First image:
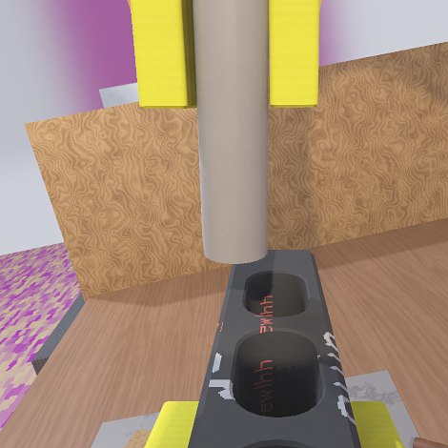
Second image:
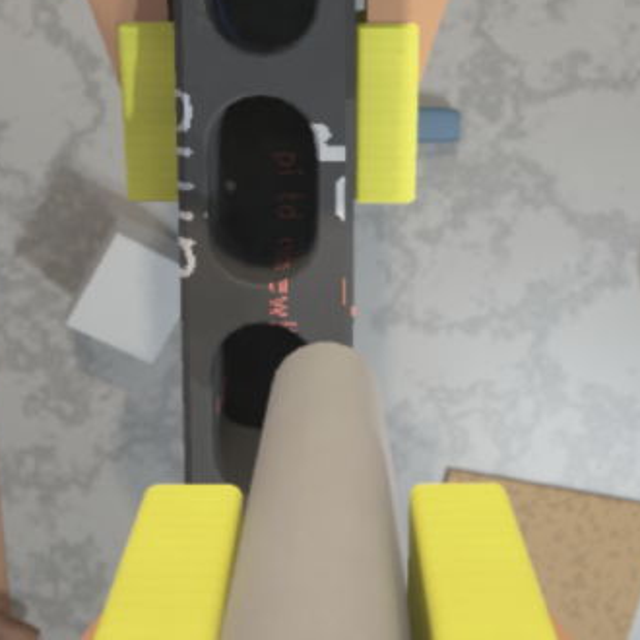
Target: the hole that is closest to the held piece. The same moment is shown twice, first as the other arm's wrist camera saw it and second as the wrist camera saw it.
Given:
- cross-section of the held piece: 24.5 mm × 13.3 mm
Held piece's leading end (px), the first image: [233, 242]
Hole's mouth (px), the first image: [276, 291]
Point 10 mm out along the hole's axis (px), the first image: [276, 251]
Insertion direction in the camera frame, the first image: [0.00, 0.95, 0.30]
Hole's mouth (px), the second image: [263, 413]
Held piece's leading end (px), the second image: [333, 436]
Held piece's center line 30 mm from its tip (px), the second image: [329, 576]
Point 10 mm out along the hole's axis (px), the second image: [257, 447]
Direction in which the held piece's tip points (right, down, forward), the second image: [0.00, -0.12, 0.99]
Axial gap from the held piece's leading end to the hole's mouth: 12.9 mm
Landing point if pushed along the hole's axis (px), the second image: [333, 394]
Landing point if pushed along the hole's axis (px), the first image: [234, 296]

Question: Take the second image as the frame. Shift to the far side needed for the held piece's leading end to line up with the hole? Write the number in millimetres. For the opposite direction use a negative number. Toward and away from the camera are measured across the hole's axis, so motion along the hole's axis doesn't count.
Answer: 3.7

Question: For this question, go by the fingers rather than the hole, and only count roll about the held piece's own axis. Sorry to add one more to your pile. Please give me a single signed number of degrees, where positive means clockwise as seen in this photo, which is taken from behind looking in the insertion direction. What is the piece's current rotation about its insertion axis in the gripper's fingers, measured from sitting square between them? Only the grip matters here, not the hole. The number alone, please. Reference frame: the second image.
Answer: -10

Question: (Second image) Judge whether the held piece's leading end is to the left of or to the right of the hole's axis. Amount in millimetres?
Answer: Right, 9.3 mm

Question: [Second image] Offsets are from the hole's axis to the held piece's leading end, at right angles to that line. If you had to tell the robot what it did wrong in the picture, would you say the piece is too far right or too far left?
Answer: I'd say it's too far right.

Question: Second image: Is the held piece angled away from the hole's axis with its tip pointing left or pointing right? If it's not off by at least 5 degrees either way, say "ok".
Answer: ok

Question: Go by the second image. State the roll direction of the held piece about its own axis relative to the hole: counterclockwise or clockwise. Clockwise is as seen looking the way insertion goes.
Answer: Counterclockwise

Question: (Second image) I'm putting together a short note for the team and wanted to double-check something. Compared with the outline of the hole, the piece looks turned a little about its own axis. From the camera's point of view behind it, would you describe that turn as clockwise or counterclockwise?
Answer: Counterclockwise

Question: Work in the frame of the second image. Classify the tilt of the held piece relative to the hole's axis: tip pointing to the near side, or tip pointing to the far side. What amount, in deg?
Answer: Far side, 2 degrees

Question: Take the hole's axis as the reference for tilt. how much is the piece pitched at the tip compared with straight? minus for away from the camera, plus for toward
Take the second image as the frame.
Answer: -2°
